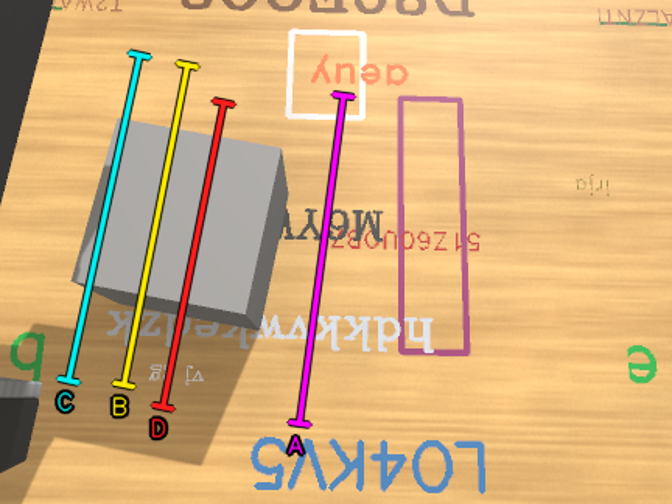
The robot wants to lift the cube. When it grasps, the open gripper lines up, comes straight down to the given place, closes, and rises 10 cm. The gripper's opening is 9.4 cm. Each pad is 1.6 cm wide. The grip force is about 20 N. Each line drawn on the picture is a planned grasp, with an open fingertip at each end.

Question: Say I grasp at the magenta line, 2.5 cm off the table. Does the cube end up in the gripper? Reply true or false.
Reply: false
